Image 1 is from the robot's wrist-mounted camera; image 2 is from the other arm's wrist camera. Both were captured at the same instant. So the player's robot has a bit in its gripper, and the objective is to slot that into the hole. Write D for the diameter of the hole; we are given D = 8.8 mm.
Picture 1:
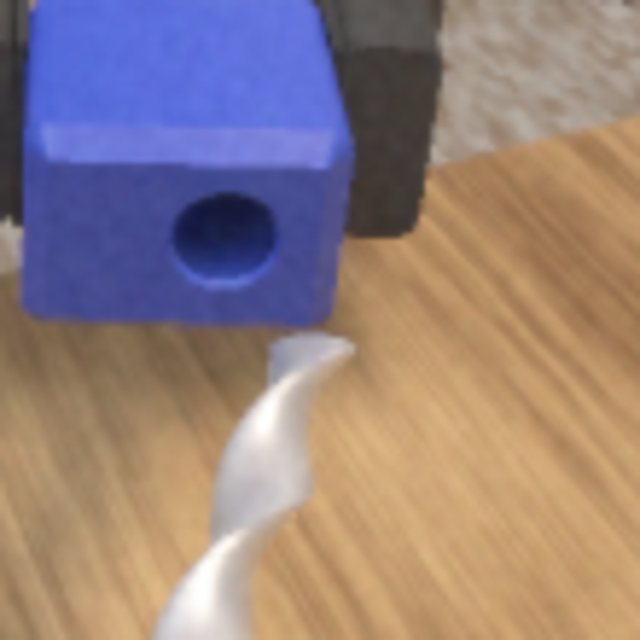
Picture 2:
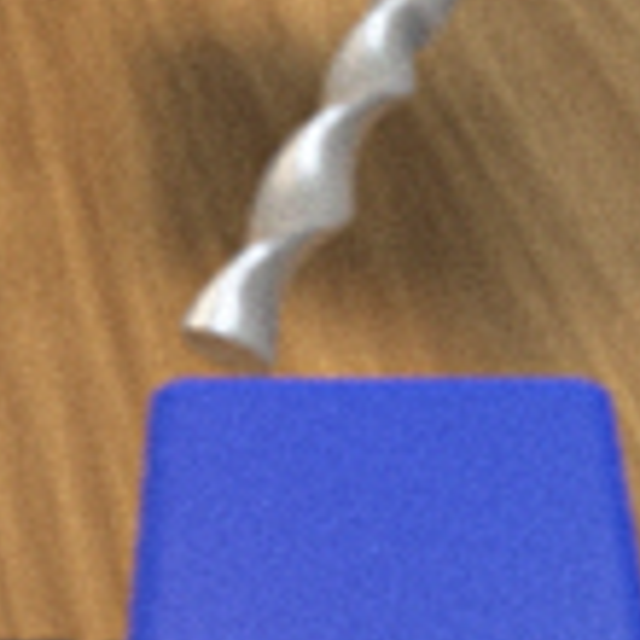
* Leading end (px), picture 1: (312, 350)
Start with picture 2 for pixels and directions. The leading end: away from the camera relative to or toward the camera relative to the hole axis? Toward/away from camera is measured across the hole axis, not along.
Away
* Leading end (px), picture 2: (226, 351)
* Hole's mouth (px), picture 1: (224, 241)
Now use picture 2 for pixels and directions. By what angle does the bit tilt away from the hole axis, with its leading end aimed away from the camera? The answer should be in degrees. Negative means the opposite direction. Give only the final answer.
-3
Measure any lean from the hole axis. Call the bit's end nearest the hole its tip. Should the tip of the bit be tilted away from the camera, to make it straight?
Yes
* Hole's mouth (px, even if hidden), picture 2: (321, 461)
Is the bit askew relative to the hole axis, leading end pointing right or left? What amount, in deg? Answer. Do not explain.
Left, 18°
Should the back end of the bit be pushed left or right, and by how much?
Left, 18°
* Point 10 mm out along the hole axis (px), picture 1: (232, 307)
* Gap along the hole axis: 12 mm
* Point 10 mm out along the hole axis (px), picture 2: (320, 345)
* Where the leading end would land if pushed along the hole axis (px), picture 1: (298, 269)
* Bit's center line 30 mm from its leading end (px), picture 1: (218, 609)
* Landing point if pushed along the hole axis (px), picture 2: (219, 489)
